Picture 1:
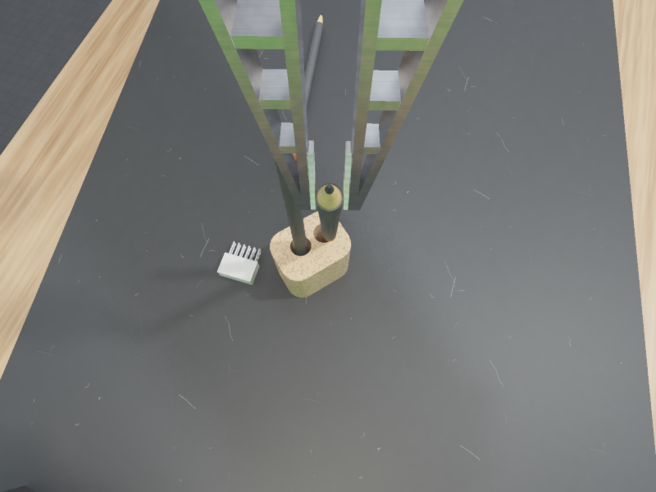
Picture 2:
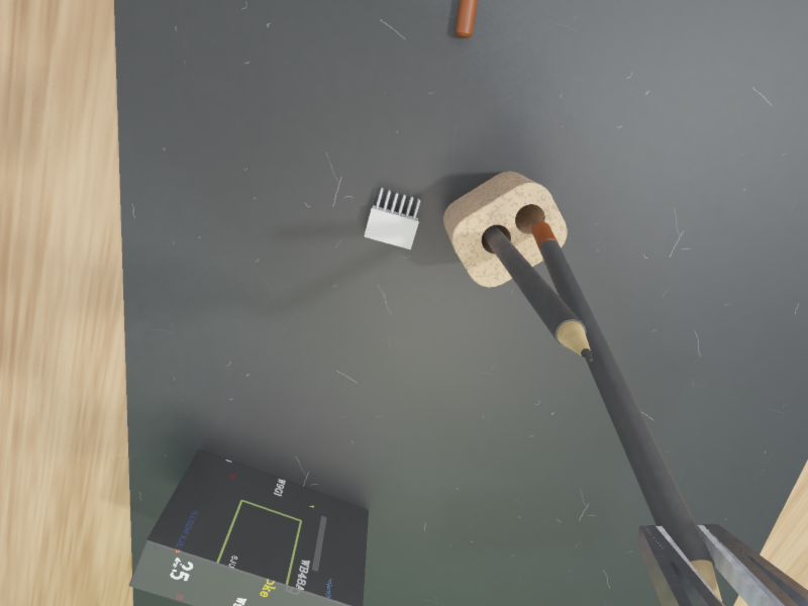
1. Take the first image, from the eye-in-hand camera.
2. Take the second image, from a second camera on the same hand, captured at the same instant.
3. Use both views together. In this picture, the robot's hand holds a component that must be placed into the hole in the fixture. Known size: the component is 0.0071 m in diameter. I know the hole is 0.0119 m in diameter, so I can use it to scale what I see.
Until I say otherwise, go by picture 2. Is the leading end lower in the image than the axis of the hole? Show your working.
Leading end at [540, 228], hole at [530, 219]
Gap along the axis ≈ 4.0 mm
Pushed straight in, it lands at [537, 226]
Its miss has a component of 7.3 px down in the image
Scale that way ≈ 2.54 px/mm
Offset = 7.3 / 2.54 = 2.9 mm
Answer: yes

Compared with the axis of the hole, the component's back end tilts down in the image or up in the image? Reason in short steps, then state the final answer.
Leading end at [540, 228]
50 mm back along its center line: [577, 309]
If it were straight, that would be at [585, 265]
The difference has a component of 47.3 px down in the image
At about 3.16 px/mm, that's 47.3 / 3.16 = 15.0 mm
Its back end leans asin(15.0 / 50) = 17° that way, so its leading end points up in the image
Answer: down
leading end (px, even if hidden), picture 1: [329, 235]
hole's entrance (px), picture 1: [323, 233]
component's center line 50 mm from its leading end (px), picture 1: [329, 226]
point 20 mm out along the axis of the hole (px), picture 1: [323, 218]
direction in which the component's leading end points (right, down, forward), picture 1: [0.00, 0.05, 1.00]
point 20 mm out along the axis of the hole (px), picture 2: [544, 230]
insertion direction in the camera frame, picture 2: [-0.02, -0.35, 0.94]
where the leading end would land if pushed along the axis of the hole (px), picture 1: [329, 237]

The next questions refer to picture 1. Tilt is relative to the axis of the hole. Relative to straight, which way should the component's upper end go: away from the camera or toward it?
Its upper end should go away from the camera.

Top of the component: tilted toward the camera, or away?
Toward

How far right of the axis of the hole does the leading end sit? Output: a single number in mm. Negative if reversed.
3.2

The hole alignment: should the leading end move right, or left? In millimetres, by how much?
left, 3.2 mm
